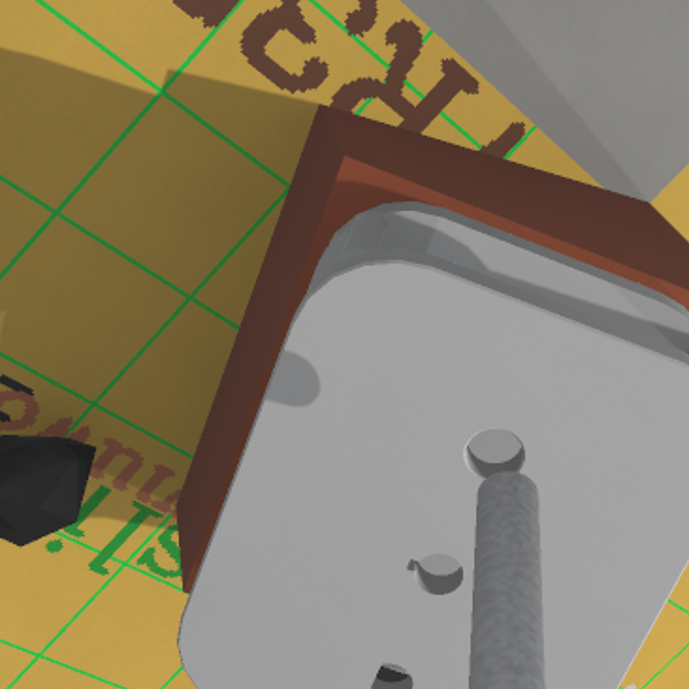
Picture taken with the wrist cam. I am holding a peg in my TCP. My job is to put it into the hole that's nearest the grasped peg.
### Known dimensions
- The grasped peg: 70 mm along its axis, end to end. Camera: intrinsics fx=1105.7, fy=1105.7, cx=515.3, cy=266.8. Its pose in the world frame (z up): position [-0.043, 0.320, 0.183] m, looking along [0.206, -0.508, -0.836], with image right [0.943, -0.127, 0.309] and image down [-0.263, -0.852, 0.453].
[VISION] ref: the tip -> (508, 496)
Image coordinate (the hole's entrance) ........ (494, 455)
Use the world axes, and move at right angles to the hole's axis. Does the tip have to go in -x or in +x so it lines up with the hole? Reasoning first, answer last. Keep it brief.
Move right ≈ -1.9 mm, along [0.94, -0.14, 0.31]
Move away from the camera ≈ 2.2 mm, along [-0.19, -0.97, 0.12]
x: -1.9 × 0.94 + 2.2 × -0.19 = -2.2 mm
=> -x
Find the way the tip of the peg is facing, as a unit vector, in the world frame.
[0.30, -0.08, -0.95]
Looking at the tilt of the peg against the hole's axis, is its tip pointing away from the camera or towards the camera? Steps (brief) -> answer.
If it were straight, the peg would be seen about 33° from end-on
It's seen about 38° from end-on
Its rear end leans 38 - 33 = 5° away from the camera, so its tip points towards the camera
=> towards
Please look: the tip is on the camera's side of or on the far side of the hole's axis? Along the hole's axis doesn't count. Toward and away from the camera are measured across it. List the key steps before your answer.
Tip at (508, 496), hole at (494, 455)
Gap along the axis ≈ 14.1 mm
Pushed straight in, it lands at (508, 442)
Its miss has a component of 13.3 px towards the camera
Scale that way ≈ 6.11 px/mm
Offset = 13.3 / 6.11 = 2.2 mm
=> camera's side
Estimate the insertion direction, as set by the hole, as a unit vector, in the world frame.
[0.28, -0.17, -0.94]
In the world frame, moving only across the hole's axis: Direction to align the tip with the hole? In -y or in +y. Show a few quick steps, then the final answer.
Move right ≈ -1.9 mm, along [0.94, -0.14, 0.31]
Move away from the camera ≈ 2.2 mm, along [-0.19, -0.97, 0.12]
y: -1.9 × -0.14 + 2.2 × -0.97 = -1.9 mm
=> -y
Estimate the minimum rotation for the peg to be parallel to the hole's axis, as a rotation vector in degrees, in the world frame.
[-5, 1, -2]
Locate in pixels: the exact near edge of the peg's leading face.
(508, 471)
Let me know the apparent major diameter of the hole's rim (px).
58
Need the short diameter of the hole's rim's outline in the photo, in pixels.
50
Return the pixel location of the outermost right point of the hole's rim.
(523, 455)
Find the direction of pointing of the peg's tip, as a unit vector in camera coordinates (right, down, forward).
[0.00, -0.45, 0.90]
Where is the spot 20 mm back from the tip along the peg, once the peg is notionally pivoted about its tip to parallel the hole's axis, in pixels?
(507, 592)
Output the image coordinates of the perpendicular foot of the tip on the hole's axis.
(493, 510)
